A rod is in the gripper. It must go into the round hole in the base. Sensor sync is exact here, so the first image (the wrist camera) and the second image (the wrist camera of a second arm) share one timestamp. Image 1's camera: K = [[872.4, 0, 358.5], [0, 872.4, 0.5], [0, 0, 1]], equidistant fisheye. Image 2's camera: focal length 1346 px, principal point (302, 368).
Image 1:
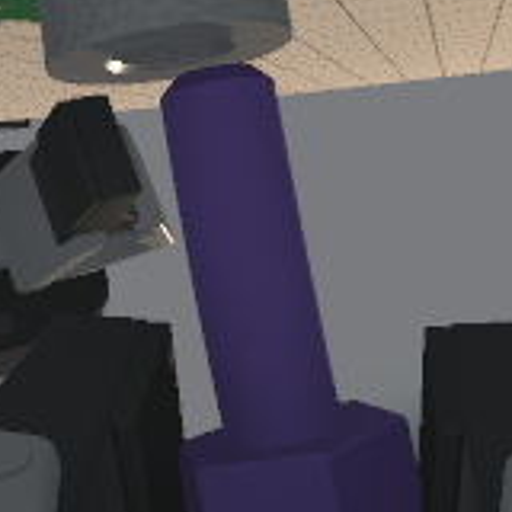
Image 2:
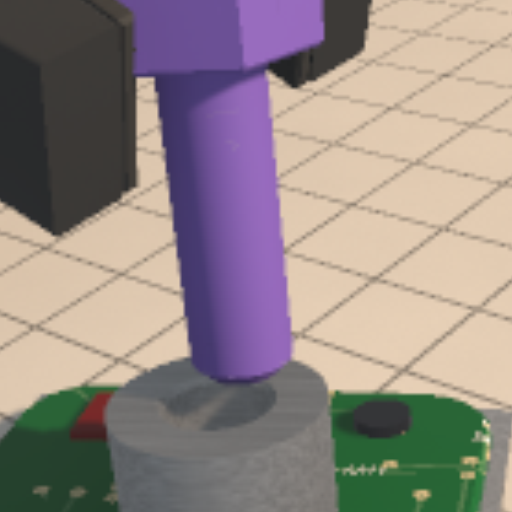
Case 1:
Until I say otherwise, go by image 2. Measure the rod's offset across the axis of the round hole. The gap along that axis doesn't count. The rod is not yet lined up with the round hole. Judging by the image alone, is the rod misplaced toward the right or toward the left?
Toward the right

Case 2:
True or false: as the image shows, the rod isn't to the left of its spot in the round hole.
True

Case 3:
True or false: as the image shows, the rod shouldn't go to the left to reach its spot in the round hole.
False

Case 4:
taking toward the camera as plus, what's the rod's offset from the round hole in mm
-2.2 mm

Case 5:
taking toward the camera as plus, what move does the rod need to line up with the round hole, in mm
+2.2 mm
